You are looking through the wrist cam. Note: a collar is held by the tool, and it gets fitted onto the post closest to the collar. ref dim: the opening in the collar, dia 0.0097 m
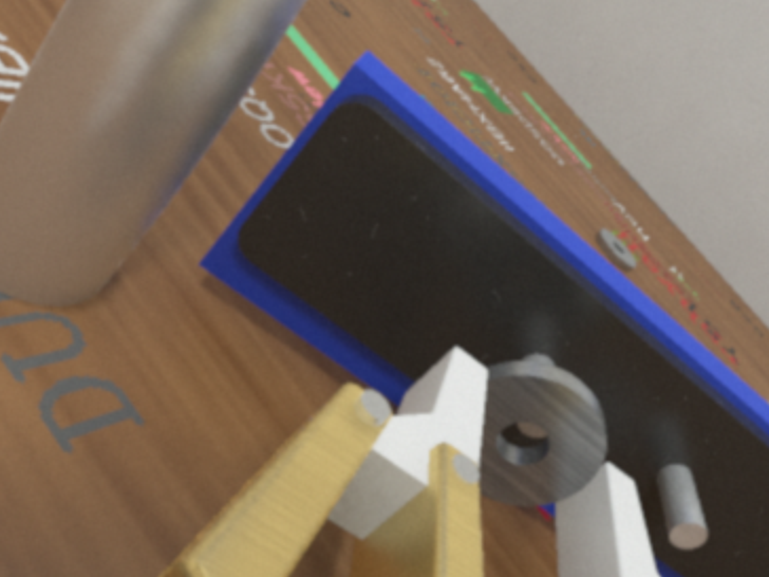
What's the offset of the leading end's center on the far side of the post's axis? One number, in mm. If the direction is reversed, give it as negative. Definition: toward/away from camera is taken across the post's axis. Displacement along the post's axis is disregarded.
-6.5
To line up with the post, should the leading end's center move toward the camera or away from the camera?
Away
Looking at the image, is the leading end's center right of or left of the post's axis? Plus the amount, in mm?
Left, 2.6 mm
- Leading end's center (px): [524, 427]
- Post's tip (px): [537, 421]
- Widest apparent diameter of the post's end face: 40 px
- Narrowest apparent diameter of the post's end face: 31 px
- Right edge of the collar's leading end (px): [604, 430]
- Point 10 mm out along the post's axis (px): [538, 455]
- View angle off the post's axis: 39°
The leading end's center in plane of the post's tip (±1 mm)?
No
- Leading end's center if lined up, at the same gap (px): [538, 454]
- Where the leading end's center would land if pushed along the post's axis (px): [524, 396]
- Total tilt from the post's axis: 3°
